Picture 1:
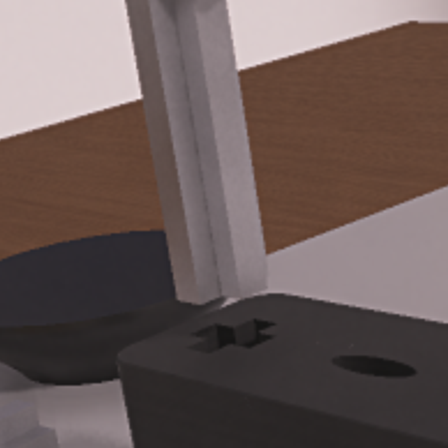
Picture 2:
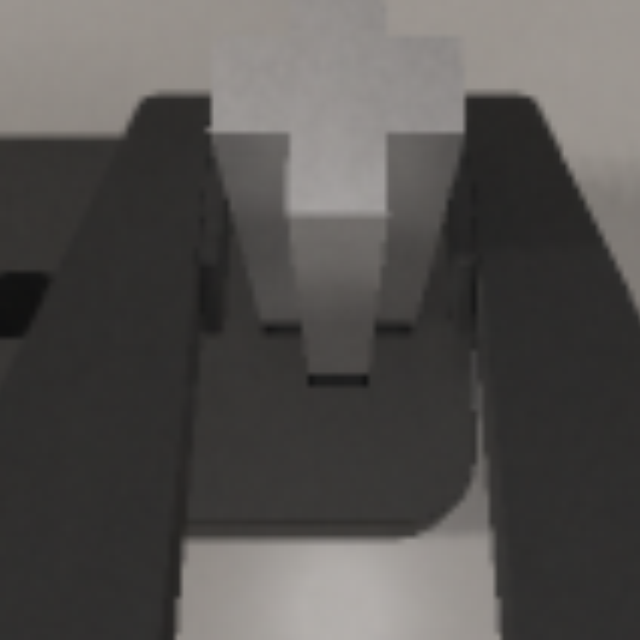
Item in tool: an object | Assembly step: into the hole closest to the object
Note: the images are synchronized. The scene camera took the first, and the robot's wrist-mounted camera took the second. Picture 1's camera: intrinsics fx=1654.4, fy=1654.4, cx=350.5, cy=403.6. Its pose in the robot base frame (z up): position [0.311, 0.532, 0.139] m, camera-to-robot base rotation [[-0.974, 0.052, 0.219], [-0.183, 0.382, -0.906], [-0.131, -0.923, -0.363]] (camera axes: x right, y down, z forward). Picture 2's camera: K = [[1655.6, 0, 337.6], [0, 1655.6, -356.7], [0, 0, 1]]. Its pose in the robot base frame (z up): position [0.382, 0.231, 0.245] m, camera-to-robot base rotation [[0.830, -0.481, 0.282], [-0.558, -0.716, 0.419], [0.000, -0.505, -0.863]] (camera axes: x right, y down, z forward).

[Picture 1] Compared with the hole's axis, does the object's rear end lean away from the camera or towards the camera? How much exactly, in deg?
0 degrees
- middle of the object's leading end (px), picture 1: (223, 288)
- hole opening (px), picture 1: (232, 335)
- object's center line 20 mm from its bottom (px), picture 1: (206, 181)
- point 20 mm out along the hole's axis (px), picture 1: (214, 231)
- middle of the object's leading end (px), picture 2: (338, 290)
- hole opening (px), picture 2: (338, 304)
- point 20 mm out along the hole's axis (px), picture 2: (338, 274)
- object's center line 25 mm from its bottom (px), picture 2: (338, 248)
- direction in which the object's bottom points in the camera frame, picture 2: [0.00, 0.50, 0.86]
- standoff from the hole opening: 9 mm
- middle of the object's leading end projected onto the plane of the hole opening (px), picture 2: (338, 304)
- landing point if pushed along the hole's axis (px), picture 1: (231, 335)
